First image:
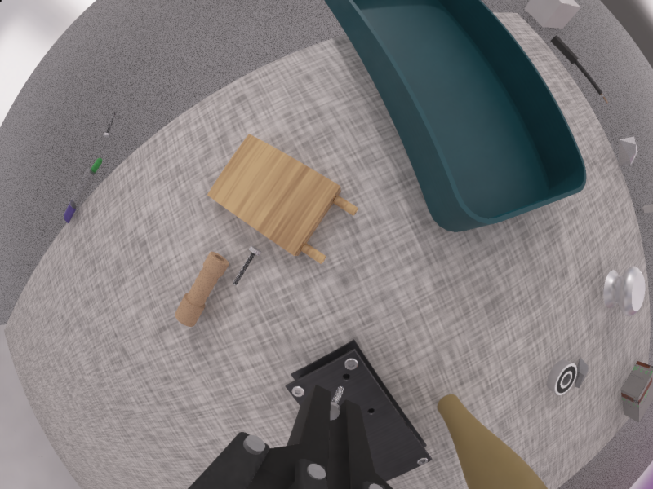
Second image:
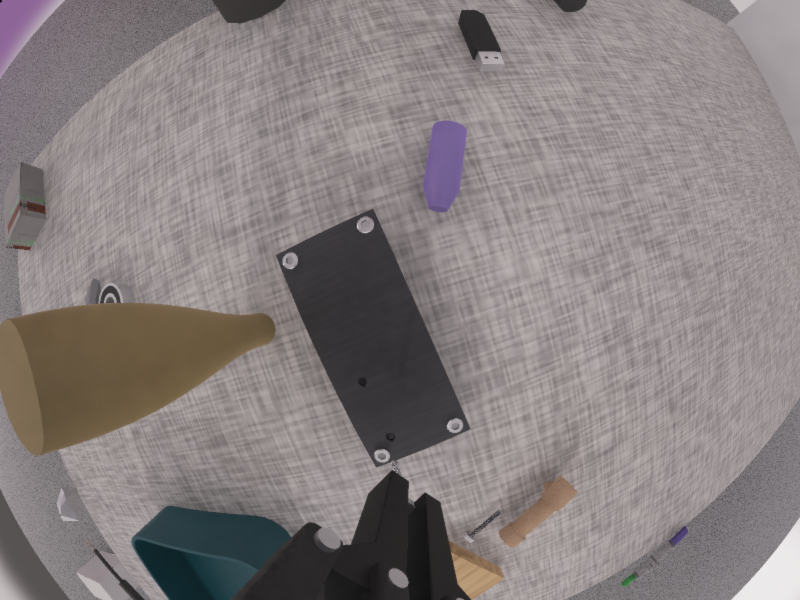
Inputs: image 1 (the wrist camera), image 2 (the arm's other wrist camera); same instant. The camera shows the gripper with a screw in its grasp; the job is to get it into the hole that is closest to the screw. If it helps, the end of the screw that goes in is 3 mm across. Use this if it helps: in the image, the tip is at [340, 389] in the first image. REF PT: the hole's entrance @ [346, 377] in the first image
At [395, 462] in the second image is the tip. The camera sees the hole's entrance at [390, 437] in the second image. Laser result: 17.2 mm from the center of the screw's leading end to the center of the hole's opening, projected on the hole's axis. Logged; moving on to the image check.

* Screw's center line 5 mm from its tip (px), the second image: [396, 470]
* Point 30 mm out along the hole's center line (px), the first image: [345, 407]
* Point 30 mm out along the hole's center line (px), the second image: [388, 474]
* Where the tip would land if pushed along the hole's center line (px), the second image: [395, 443]

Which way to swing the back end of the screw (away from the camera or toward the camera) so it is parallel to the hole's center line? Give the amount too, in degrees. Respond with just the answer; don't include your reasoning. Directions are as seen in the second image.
Toward, 8°

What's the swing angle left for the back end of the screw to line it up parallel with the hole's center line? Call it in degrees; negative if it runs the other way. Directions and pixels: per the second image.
7

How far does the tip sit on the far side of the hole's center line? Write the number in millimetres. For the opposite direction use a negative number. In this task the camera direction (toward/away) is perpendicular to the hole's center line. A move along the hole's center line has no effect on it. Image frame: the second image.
2.5

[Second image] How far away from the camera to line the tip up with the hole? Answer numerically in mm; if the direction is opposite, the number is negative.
-2.5

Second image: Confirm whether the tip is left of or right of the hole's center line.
Right

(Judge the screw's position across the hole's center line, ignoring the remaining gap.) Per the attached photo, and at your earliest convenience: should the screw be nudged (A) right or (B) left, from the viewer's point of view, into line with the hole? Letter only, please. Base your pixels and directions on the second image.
B
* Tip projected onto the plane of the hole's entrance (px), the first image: [341, 373]
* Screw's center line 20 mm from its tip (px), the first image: [332, 406]
